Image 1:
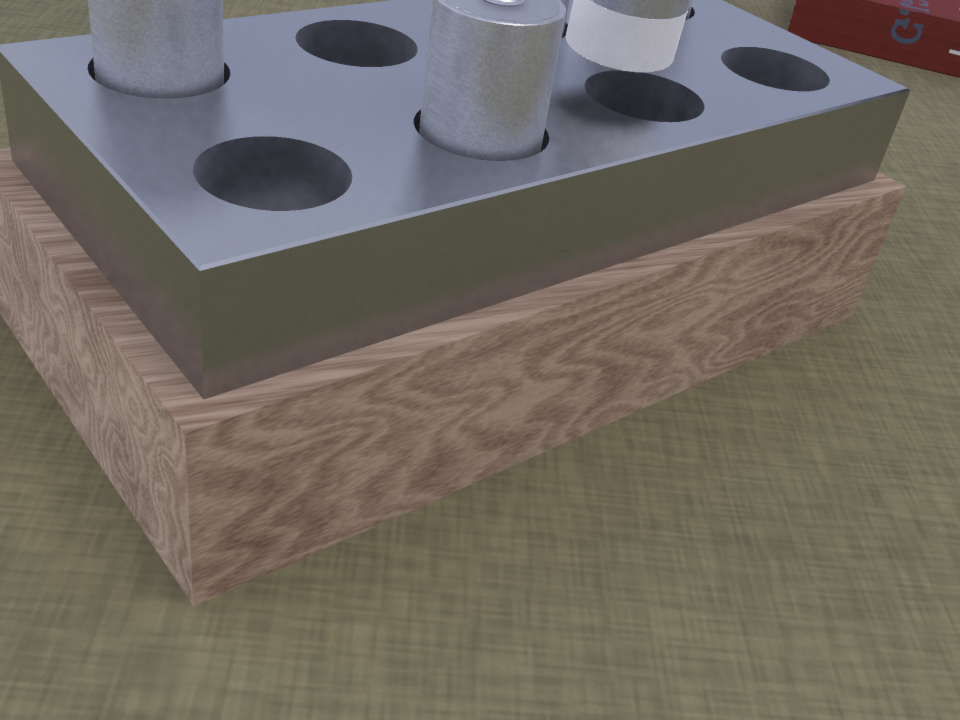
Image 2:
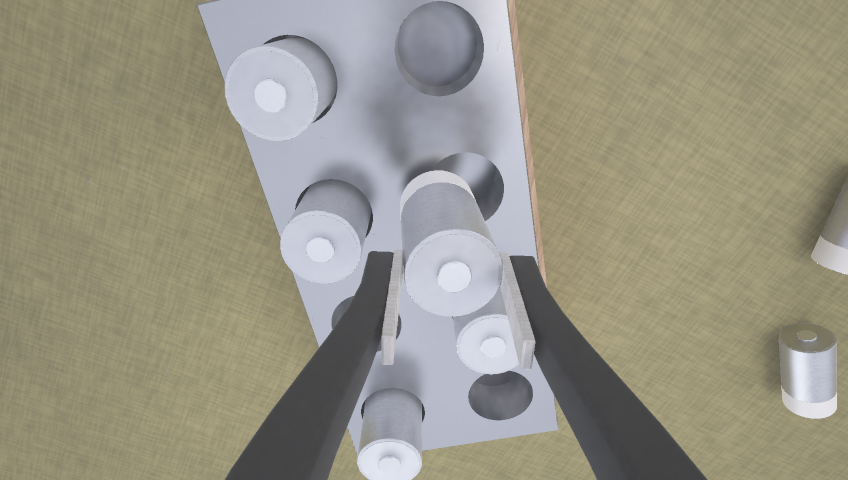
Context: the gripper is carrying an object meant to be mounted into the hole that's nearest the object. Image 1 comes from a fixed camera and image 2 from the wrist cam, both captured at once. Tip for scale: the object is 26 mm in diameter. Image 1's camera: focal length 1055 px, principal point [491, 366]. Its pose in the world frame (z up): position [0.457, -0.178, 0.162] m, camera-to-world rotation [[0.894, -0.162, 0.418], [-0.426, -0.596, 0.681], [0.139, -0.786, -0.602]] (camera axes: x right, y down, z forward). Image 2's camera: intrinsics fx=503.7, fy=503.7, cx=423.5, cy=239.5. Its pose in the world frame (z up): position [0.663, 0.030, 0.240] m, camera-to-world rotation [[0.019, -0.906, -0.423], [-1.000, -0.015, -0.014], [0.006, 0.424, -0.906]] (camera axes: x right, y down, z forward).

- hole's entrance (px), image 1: [644, 95]
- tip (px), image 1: [619, 48]
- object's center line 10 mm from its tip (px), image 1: [629, 7]
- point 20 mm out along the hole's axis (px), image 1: [664, 11]
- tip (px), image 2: [437, 205]
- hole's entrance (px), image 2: [464, 191]
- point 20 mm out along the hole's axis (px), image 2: [469, 212]
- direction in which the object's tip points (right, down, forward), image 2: [-0.07, -0.42, 0.90]
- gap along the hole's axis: 7.5 mm
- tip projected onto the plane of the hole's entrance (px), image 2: [436, 198]
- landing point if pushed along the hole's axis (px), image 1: [612, 78]
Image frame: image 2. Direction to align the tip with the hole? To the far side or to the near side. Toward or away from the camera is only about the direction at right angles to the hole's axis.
near side
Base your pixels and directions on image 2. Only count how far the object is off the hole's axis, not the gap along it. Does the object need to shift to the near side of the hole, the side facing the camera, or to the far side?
near
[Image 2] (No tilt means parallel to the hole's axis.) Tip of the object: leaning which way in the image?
Left
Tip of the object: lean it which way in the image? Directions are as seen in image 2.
Right
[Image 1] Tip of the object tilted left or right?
Left
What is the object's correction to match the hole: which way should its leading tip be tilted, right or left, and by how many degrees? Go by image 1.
Right, 2 degrees
